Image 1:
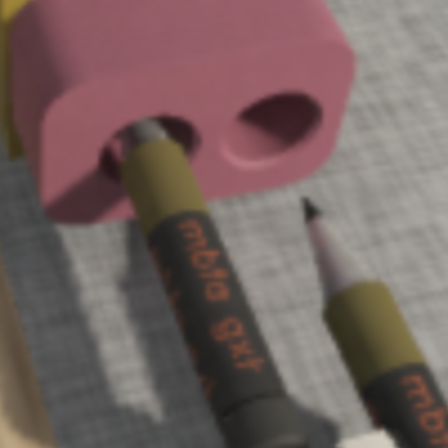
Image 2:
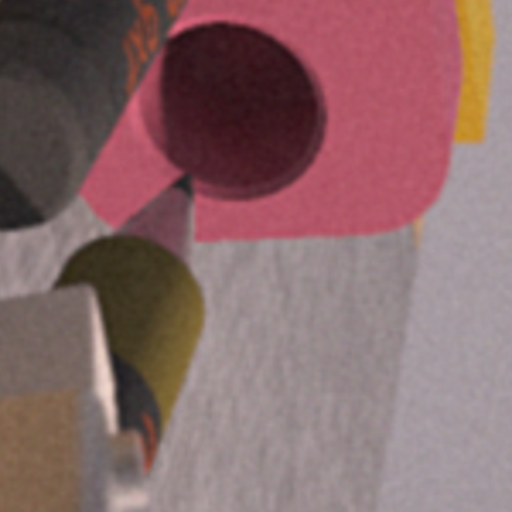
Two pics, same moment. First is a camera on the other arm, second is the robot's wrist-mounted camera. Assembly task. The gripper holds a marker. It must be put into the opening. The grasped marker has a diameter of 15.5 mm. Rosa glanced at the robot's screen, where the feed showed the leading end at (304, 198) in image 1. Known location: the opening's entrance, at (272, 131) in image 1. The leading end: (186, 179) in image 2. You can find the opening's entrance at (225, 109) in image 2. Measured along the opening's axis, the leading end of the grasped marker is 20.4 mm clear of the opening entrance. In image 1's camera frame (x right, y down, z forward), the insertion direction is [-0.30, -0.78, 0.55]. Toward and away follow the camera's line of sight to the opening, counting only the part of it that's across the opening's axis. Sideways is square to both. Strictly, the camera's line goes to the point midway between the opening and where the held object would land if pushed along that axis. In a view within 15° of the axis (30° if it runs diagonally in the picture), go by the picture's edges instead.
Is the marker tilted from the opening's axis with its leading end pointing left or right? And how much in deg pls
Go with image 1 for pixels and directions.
0 degrees
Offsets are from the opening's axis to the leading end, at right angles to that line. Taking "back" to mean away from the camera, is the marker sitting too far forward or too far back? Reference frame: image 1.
too far back
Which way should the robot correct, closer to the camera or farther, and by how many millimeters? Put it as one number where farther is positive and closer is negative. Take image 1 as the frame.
-0.9 mm
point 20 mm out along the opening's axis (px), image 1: (303, 194)
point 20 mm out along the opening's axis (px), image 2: (195, 177)
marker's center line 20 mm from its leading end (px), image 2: (150, 259)
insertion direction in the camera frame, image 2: [0.31, -0.30, 0.90]
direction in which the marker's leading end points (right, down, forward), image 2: [0.31, -0.30, 0.90]
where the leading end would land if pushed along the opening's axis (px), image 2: (217, 110)
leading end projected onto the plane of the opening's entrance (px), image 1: (271, 133)
